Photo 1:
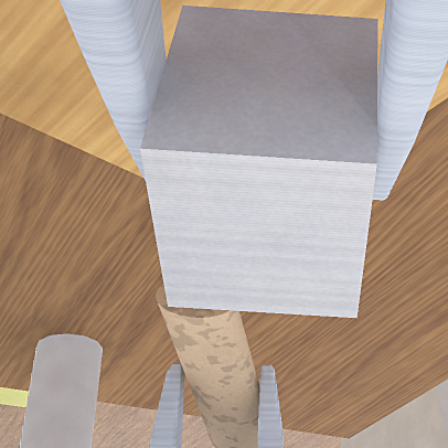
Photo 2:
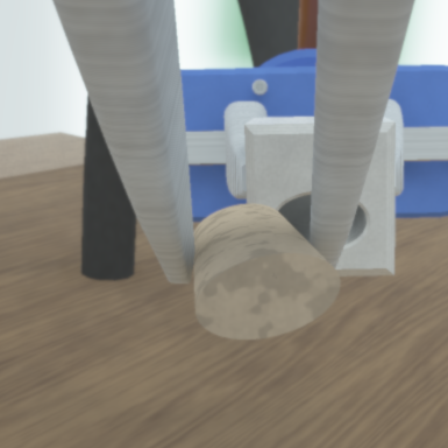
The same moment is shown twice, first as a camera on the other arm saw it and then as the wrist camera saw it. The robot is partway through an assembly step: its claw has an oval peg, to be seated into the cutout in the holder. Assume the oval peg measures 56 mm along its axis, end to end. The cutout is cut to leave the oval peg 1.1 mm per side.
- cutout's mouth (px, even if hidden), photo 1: x=273, y=225
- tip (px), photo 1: x=195, y=297
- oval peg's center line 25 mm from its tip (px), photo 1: x=219, y=369
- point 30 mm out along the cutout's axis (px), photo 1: x=273, y=320
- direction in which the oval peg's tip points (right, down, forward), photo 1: [-0.07, -0.72, -0.69]
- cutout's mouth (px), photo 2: x=320, y=222
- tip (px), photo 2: x=238, y=230
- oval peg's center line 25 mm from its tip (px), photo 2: x=248, y=252
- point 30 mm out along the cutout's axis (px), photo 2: x=324, y=251
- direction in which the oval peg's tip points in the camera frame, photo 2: [-0.13, -0.18, 0.97]
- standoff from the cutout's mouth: 20.6 mm
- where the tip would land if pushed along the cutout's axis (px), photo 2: x=246, y=213
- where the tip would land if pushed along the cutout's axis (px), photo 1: x=186, y=228

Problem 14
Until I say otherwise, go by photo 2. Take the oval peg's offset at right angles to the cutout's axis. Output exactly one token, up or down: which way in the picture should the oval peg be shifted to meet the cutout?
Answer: down

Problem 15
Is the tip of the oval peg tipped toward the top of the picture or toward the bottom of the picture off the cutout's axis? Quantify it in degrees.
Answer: 2.4° down

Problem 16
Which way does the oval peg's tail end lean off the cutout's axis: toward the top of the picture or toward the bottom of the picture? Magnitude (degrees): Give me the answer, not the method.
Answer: 2.4° up

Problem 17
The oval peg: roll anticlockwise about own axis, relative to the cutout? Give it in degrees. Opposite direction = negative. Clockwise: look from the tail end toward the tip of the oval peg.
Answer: 11.8

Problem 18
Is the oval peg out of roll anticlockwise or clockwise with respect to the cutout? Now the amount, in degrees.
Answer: 11.8° anticlockwise

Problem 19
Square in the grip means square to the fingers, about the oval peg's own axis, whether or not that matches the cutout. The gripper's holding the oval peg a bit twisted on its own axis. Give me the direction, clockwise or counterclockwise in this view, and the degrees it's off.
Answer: Counterclockwise, 15.2°

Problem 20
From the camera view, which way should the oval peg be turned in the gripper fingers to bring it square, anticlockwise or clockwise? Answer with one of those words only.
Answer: clockwise

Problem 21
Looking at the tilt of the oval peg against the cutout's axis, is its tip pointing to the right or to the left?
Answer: left

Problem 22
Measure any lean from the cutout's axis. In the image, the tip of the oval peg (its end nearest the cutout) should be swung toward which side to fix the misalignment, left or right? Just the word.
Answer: right
